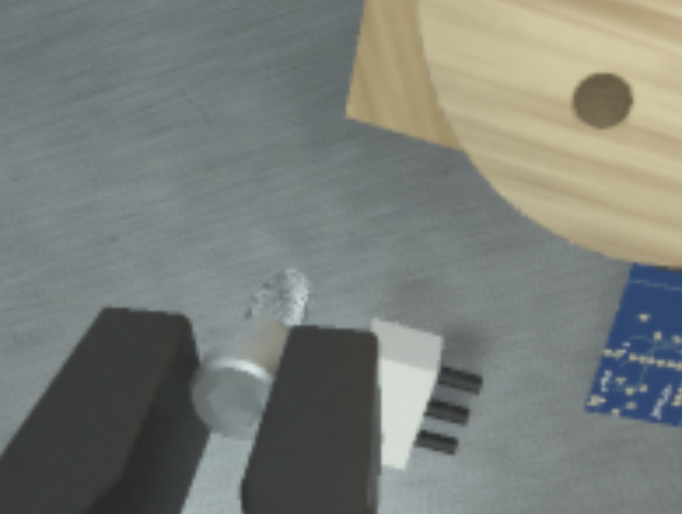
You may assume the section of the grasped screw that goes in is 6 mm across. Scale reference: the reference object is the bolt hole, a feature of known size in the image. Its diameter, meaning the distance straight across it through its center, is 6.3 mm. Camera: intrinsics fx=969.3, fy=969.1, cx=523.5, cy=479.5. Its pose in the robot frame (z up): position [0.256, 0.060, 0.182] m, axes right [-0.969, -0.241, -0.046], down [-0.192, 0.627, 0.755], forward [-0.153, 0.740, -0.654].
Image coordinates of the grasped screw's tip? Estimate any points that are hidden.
[288, 291]
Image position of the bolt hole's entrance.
[602, 103]
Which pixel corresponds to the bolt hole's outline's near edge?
[611, 75]
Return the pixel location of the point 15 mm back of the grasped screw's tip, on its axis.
[256, 360]
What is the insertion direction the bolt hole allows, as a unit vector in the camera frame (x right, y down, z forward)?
[0.05, -0.75, 0.65]
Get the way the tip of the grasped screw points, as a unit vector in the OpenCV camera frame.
[0.03, -0.62, 0.79]
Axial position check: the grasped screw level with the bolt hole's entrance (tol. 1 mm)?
No
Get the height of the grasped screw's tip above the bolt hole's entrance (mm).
11.3
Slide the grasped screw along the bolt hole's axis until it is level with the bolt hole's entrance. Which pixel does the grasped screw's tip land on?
[307, 232]
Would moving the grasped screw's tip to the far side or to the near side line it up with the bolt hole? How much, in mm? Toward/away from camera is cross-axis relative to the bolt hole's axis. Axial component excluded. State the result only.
24.4 mm to the near side
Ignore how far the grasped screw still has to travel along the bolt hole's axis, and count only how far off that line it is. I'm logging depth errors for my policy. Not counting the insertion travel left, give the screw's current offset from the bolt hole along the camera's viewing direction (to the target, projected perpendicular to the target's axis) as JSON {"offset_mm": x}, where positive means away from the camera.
{"offset_mm": 24.4}
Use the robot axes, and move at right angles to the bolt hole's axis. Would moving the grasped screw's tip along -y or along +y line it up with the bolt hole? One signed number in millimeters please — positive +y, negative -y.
-25.2
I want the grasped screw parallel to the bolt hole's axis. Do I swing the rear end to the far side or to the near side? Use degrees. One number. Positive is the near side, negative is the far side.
-11
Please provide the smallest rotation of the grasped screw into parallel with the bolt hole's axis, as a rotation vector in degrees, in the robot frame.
[-11, -2, 0]
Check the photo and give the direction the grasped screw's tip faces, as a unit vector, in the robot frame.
[-0.03, 0.19, -0.98]
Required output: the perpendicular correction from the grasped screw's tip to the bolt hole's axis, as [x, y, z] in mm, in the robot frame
[-29.4, -25.2, 0.0]
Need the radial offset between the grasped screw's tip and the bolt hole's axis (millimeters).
38.7
